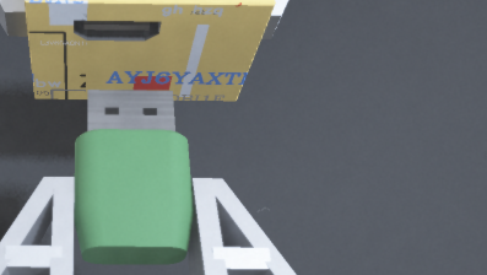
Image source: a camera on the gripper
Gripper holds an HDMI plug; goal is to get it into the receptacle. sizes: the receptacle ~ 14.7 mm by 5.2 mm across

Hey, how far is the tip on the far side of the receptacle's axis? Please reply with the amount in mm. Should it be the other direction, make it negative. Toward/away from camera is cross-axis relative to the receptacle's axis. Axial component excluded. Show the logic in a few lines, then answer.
Tip at [129, 96], receptacle at [116, 31]
Gap along the axis ≈ 10.5 mm
Pushed straight in, it lands at [127, 46]
Its miss has a component of 16.1 px away from the camera
Scale that way ≈ 3.7 px/mm
Offset = 16.1 / 3.7 = 4.4 mm
=> 4.4
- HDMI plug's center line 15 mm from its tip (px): [131, 177]
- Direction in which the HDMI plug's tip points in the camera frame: [0.00, -0.89, 0.46]
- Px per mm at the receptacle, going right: 5.9
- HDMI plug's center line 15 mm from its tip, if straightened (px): [131, 176]
